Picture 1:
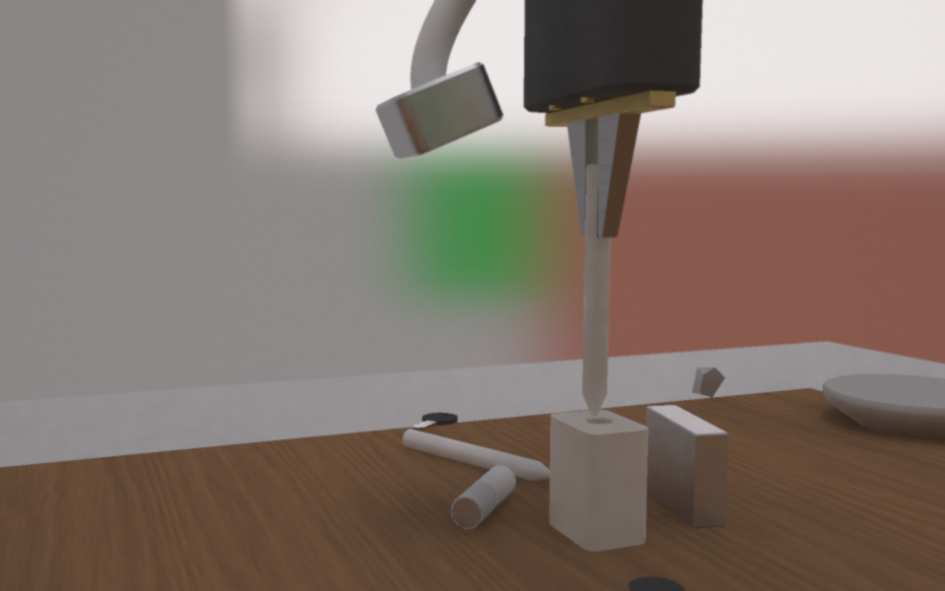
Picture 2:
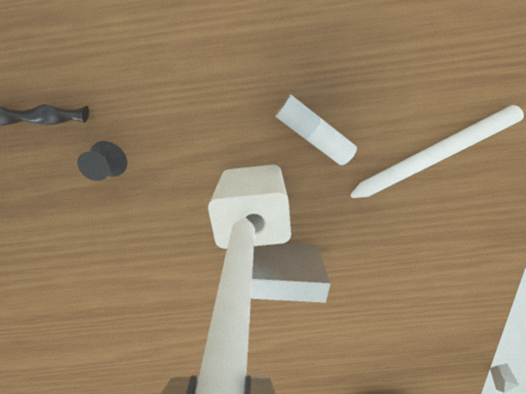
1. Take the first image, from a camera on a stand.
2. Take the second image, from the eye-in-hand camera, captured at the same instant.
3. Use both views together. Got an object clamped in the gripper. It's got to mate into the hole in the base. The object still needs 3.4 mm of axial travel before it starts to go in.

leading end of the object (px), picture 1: (594, 415)
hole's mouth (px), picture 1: (598, 420)
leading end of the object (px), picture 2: (244, 220)
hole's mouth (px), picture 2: (253, 224)
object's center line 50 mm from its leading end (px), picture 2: (233, 299)
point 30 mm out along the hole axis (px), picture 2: (251, 261)
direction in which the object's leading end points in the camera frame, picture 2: [0.00, -0.40, 0.92]
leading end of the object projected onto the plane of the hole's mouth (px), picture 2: (244, 216)
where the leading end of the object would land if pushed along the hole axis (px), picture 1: (593, 423)
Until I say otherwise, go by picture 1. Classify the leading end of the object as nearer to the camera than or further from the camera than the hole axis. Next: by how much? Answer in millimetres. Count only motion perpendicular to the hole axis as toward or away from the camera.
nearer, 6 mm
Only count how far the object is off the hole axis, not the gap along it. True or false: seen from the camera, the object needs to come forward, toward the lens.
False
